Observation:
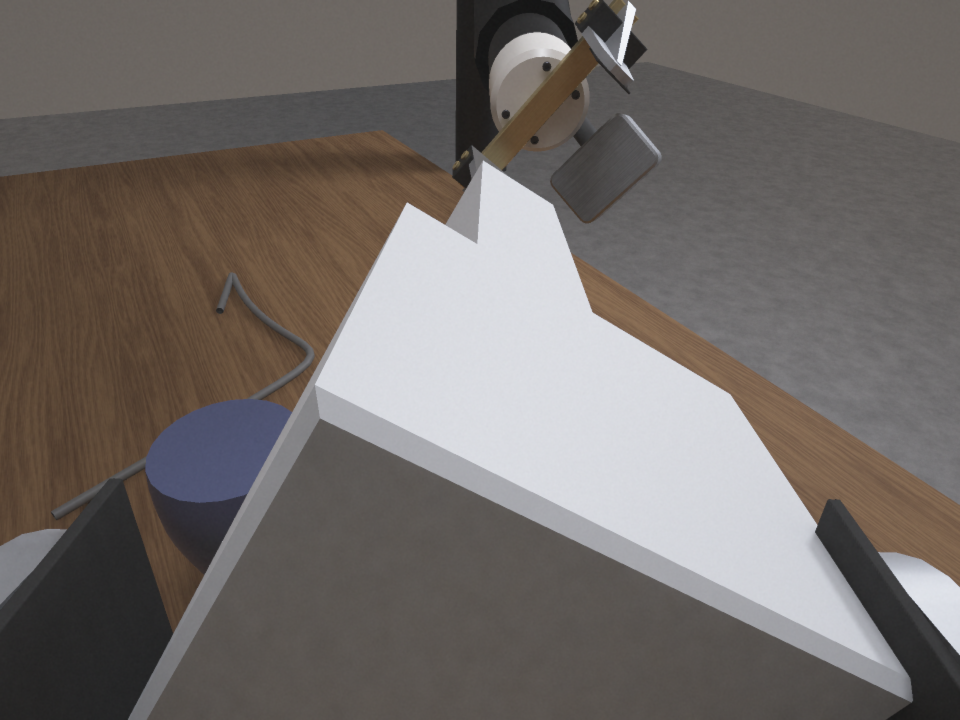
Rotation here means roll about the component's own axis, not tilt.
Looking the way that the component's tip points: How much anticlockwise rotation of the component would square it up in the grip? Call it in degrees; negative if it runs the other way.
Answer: 29.6
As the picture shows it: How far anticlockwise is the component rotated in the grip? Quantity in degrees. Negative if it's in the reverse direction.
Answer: -29.6
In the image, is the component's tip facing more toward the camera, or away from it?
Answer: away
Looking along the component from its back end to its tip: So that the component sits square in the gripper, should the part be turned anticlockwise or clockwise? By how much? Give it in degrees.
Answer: anticlockwise, 29.6 deg
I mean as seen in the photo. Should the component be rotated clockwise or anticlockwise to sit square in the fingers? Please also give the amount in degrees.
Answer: anticlockwise, 29.6 deg
